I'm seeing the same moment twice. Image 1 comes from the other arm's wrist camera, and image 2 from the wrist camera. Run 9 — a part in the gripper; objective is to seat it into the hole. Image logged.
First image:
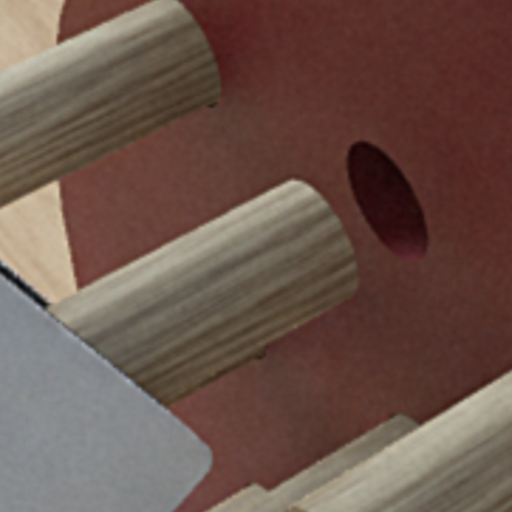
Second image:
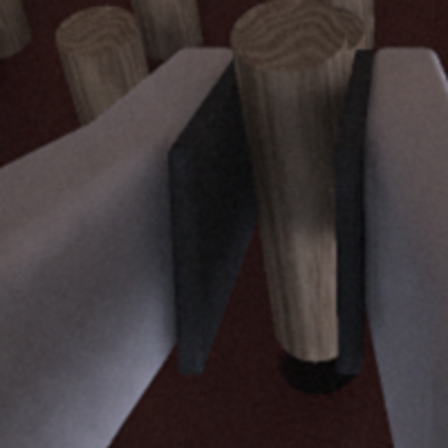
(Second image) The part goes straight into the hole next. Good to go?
Yes. It's lined up and straight, so slide it straight in.
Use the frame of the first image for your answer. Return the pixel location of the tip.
[319, 239]
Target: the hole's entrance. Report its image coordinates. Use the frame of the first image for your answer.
[386, 201]
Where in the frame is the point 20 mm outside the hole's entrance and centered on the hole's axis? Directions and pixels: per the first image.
[190, 308]
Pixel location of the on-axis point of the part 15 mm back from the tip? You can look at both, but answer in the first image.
[168, 320]
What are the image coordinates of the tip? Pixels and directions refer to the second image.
[318, 321]
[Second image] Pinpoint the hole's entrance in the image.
[320, 353]
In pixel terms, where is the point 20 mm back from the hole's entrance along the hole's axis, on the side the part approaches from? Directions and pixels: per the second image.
[311, 260]
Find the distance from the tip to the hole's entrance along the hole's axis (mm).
7.1
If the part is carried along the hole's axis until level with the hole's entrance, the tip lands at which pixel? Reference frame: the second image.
[321, 351]
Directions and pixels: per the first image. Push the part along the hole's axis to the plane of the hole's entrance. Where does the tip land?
[386, 203]
